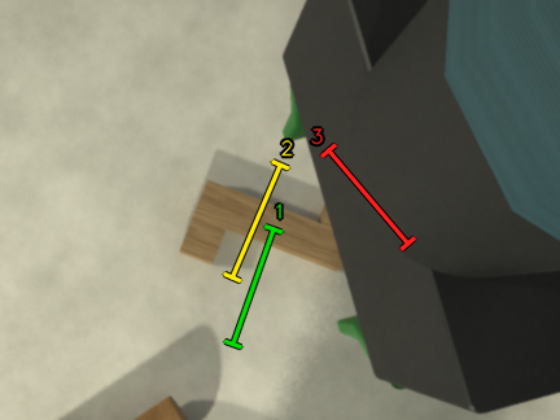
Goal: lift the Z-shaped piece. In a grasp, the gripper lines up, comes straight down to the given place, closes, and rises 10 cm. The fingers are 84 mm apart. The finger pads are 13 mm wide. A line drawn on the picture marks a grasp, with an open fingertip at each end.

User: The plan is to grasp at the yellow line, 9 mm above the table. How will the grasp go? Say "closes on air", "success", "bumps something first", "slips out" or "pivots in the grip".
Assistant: success
